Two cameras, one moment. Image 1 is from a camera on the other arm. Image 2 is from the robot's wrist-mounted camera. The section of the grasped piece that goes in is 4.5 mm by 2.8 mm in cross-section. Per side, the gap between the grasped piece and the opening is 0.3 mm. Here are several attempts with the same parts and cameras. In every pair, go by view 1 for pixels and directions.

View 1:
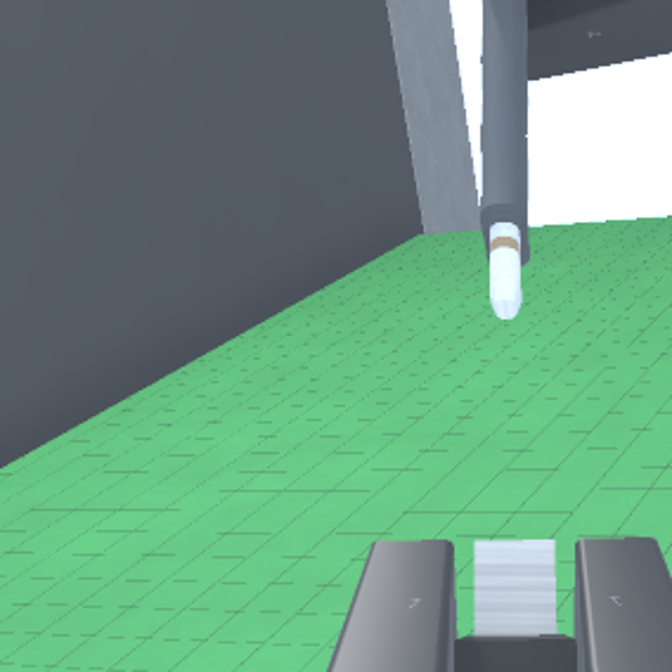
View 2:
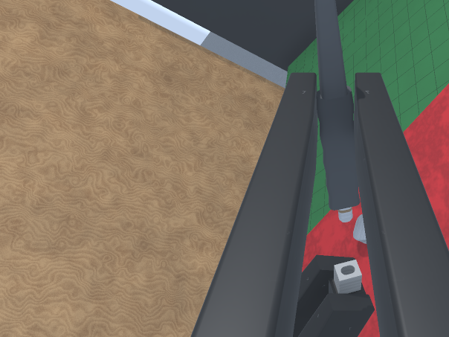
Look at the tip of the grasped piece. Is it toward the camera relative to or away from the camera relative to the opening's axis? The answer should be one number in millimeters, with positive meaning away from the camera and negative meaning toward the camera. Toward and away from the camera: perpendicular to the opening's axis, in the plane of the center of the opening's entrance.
-1.2
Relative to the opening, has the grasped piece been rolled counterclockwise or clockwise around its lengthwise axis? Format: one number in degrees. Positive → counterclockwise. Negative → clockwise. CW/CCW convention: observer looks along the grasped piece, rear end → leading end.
-6
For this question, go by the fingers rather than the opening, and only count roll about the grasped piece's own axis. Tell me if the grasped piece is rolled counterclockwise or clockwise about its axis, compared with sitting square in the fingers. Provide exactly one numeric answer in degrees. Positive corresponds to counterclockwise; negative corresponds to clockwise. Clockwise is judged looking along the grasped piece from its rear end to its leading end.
+11
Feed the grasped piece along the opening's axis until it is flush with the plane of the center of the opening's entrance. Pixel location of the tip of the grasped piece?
(507, 558)

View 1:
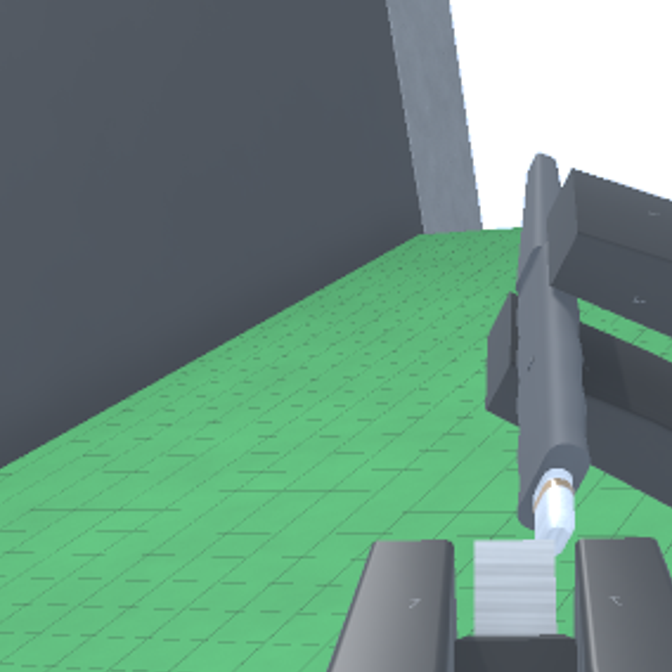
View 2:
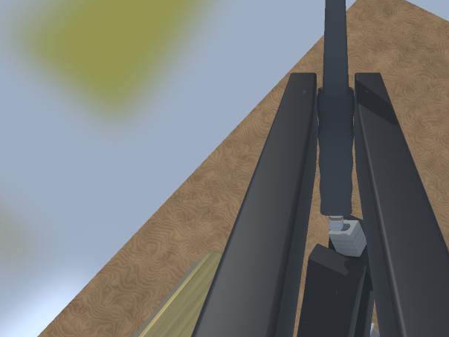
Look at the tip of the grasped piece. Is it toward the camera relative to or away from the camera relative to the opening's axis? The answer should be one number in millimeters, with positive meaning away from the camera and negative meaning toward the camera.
+0.1
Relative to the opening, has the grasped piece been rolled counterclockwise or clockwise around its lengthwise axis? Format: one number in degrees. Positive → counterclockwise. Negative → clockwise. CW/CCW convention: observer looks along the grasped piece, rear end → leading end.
+24
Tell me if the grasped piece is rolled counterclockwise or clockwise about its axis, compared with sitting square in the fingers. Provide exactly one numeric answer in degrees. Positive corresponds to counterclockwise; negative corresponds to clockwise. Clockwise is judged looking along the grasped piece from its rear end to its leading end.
-1
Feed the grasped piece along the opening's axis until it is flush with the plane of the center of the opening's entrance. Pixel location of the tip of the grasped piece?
(555, 566)

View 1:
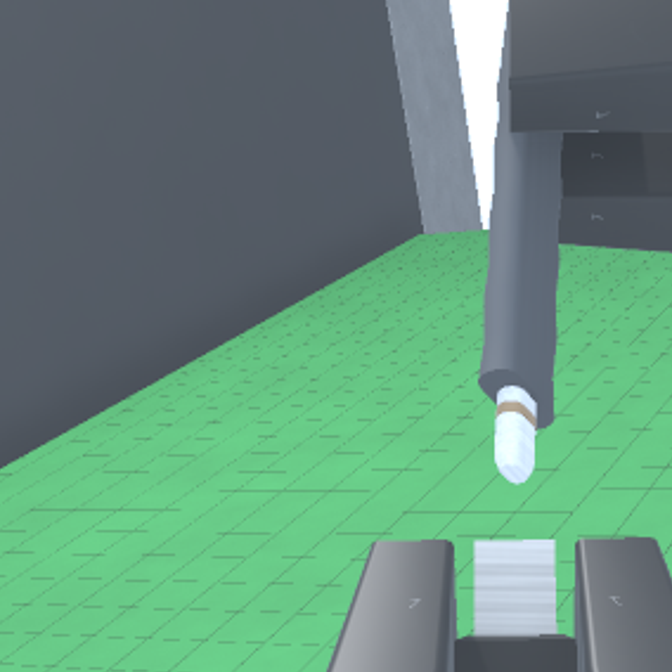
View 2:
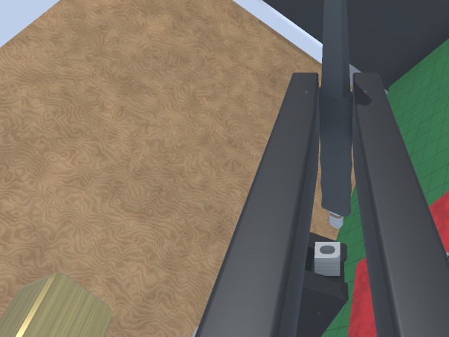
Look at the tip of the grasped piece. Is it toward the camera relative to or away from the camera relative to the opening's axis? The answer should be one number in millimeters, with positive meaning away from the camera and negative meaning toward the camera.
+2.9
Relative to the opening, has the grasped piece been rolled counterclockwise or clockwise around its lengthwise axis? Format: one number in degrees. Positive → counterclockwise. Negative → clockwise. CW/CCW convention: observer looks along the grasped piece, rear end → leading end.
-29
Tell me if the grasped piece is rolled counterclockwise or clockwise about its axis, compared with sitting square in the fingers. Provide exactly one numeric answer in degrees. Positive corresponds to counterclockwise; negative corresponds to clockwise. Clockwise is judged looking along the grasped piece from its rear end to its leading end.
-29
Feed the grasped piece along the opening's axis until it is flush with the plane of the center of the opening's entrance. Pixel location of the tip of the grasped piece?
(514, 583)

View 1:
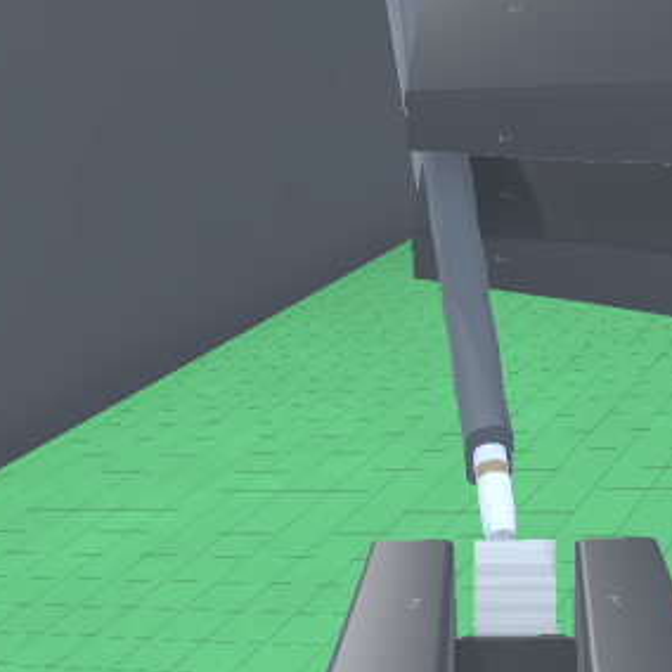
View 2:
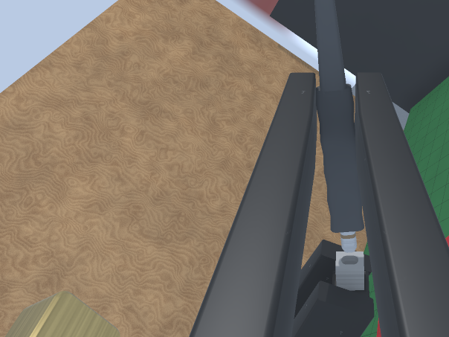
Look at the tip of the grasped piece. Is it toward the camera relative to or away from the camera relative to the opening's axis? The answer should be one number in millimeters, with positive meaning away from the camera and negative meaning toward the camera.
0.0
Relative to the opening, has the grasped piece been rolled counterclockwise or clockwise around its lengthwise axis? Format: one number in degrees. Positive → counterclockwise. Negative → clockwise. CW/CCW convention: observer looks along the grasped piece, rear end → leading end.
+2
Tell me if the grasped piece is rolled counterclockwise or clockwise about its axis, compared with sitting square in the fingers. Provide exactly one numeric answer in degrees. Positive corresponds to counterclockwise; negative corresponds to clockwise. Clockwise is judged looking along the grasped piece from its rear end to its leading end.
-1
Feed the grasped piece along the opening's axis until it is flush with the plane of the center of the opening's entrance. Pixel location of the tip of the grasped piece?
(501, 566)

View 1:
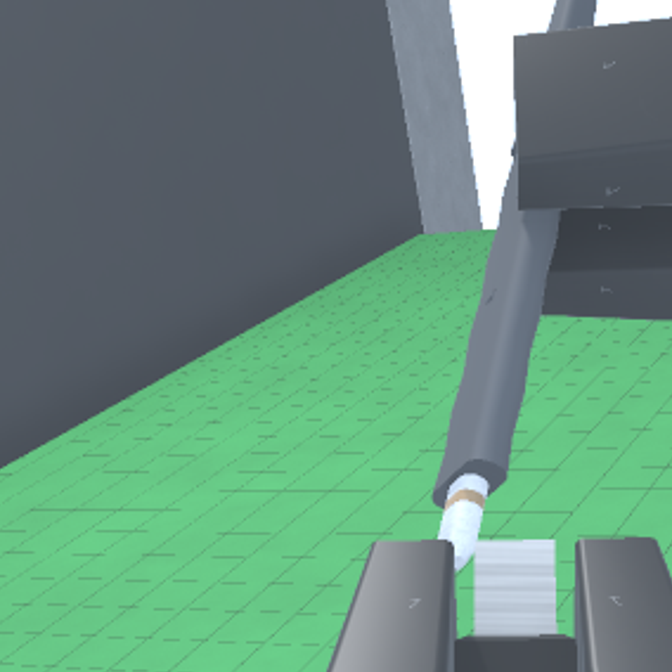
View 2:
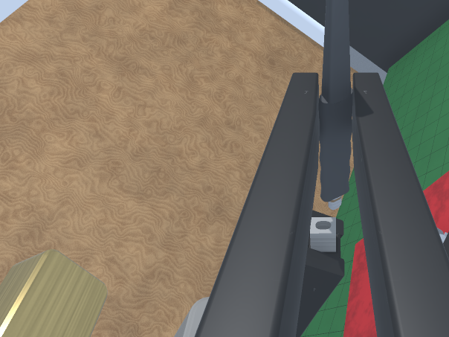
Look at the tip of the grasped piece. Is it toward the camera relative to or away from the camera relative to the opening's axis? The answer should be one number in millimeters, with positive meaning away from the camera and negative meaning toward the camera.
+3.9
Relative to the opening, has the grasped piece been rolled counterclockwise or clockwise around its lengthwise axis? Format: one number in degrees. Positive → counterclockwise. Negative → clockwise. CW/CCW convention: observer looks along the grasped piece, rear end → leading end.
+30
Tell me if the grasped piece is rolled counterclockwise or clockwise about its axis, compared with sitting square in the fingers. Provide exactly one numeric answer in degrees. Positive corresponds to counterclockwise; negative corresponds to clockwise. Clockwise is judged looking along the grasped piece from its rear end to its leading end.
+30
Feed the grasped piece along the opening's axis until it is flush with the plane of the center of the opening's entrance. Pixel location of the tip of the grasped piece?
(451, 589)
